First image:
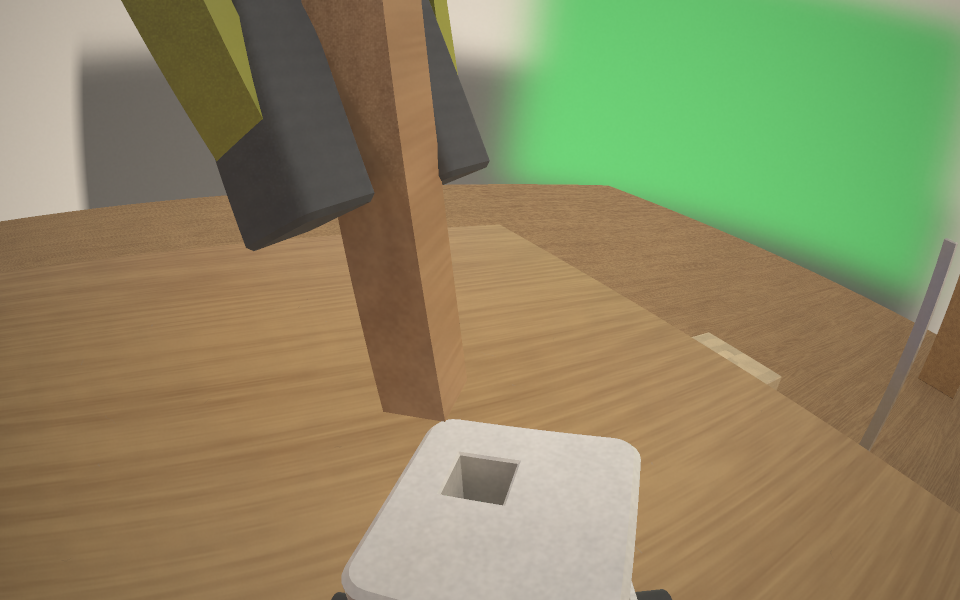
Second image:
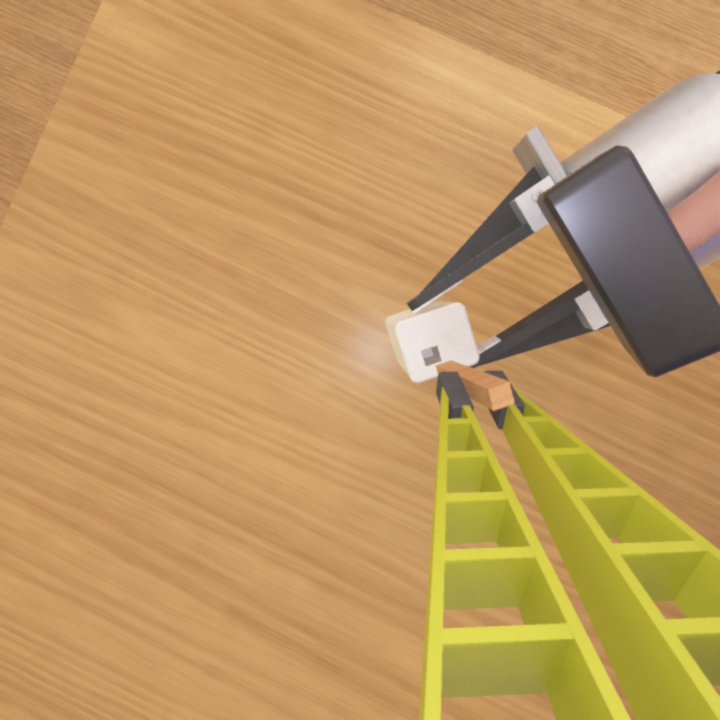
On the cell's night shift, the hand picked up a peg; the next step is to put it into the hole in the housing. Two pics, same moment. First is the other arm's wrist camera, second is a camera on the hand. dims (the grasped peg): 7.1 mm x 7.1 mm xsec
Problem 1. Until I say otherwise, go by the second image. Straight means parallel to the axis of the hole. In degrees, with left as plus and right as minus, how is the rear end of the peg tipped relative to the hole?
-6.6°

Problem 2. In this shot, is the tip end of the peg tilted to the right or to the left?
It's tilted to the left.

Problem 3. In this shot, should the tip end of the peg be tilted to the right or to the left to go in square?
It should be tilted to the right.

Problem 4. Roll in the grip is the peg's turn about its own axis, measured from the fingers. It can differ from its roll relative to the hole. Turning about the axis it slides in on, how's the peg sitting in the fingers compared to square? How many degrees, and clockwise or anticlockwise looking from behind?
15.9 degrees anticlockwise

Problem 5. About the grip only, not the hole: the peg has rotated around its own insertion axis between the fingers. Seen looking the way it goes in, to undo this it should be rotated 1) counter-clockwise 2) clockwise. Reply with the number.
2

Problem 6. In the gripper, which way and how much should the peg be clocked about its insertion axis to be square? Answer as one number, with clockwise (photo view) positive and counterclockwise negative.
15.9°

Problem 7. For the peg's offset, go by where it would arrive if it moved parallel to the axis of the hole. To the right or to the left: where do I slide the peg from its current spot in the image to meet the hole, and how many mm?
To the left, 3.3 mm

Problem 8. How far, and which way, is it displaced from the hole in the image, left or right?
3.3 mm right

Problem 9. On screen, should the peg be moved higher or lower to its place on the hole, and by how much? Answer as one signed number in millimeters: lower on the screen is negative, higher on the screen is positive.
+4.2 mm

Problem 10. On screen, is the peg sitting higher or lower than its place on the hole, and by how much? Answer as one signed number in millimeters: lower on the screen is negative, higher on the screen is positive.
-4.2 mm

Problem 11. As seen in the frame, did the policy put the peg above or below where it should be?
Below
